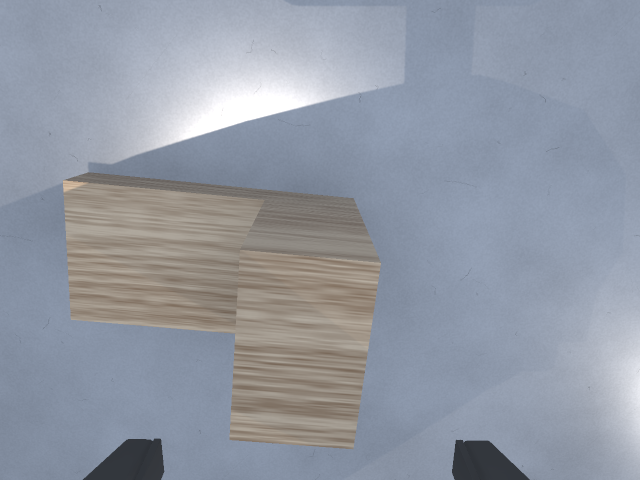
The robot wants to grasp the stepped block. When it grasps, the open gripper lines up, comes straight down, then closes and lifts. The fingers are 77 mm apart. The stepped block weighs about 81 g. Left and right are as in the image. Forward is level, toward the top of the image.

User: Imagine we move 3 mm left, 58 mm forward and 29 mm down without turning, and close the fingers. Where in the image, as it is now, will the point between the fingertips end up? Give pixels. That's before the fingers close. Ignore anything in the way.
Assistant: (298, 215)

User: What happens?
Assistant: It's held firmly, and lifts cleanly.

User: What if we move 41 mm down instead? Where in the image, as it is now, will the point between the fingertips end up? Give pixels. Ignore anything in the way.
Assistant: (310, 368)

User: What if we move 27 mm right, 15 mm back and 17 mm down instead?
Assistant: (397, 455)
